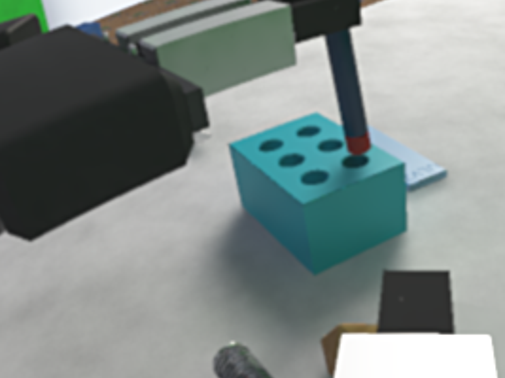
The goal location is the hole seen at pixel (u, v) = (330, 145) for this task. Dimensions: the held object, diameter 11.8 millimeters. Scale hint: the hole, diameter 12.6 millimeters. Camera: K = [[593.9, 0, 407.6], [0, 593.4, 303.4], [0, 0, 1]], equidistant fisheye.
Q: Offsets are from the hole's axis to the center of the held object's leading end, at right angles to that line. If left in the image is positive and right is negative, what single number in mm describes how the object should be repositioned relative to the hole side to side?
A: +13.9 mm
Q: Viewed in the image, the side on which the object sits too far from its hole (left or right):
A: Right
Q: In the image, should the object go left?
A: Yes
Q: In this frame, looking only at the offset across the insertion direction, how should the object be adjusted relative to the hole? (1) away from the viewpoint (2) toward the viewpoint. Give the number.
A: 1
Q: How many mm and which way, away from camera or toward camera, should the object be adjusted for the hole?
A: 12.9 mm away from the camera.
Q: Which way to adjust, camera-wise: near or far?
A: Far.
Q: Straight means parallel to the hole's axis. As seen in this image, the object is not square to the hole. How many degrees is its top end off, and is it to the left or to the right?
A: 5.5 degrees, to the left
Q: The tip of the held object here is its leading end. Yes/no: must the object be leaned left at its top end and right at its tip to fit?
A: no
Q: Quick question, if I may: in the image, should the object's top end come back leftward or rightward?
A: It should come back 5.5° rightward.
